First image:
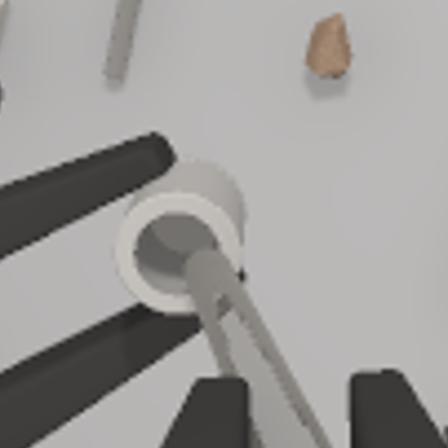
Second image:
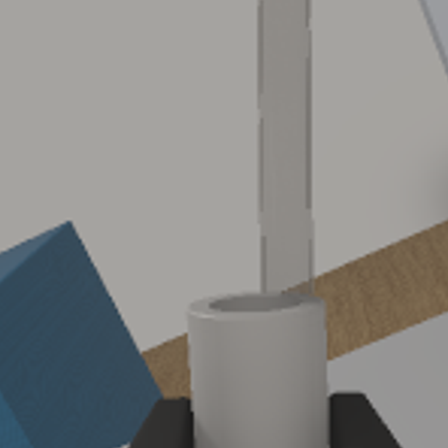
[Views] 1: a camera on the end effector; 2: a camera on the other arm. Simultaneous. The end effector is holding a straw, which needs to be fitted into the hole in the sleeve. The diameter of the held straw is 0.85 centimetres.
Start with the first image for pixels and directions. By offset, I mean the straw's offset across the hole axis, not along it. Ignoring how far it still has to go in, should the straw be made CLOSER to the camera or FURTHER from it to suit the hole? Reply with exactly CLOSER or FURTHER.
CLOSER
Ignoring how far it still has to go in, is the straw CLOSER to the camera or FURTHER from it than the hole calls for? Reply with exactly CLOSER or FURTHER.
FURTHER
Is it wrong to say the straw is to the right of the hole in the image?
No
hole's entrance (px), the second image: [255, 303]
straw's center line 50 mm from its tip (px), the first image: [243, 348]
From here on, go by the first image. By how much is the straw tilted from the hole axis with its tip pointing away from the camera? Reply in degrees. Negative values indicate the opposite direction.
4
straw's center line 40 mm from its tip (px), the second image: [284, 39]
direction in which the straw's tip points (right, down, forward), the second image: [0.01, 1.00, 0.10]
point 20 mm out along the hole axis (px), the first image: [168, 285]
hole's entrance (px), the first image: [177, 254]
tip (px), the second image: [286, 293]
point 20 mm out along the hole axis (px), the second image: [249, 175]
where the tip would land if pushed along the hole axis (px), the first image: [208, 270]
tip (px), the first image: [208, 272]
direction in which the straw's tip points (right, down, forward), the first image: [-0.17, -0.26, 0.95]
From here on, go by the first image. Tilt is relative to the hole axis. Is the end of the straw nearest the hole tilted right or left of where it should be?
left
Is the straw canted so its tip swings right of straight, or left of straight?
Left
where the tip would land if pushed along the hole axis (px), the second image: [286, 298]
